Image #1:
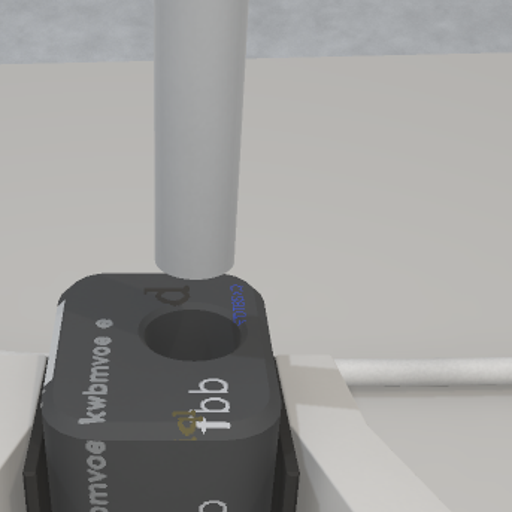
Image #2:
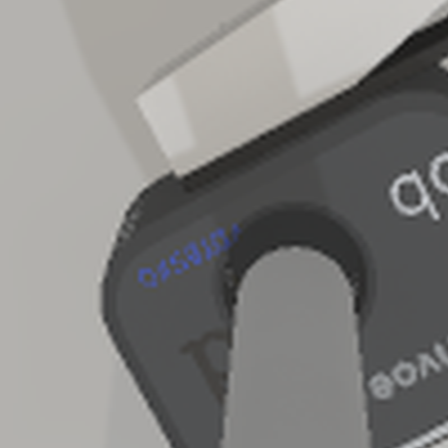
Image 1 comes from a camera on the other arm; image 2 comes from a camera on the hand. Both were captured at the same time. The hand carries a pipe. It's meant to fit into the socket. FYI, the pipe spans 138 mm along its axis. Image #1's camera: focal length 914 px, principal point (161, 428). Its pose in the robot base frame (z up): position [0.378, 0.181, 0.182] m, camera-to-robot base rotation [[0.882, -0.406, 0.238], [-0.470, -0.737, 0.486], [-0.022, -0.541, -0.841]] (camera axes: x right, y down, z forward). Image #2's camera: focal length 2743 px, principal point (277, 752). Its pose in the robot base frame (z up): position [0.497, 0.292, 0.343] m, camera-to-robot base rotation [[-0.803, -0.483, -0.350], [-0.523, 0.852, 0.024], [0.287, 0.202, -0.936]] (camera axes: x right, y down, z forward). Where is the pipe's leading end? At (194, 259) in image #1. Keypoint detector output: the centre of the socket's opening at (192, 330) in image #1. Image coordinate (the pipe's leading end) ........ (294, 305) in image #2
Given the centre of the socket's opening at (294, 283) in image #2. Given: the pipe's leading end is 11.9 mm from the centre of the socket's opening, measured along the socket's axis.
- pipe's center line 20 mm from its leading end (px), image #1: (198, 122)
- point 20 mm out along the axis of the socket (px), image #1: (195, 207)
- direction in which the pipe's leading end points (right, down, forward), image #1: [0.00, 0.78, 0.63]
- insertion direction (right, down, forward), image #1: [0.00, 0.78, 0.63]
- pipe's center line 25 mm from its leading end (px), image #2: (295, 359)
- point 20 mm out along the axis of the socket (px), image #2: (295, 322)
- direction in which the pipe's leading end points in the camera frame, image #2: [0.00, -0.34, 0.94]
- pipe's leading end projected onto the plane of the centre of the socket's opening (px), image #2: (294, 283)
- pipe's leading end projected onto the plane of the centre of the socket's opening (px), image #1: (192, 330)
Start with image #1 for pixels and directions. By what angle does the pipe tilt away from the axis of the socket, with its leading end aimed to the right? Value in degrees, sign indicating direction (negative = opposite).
0
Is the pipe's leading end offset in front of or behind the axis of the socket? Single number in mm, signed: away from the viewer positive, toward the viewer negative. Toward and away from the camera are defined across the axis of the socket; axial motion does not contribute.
0.0
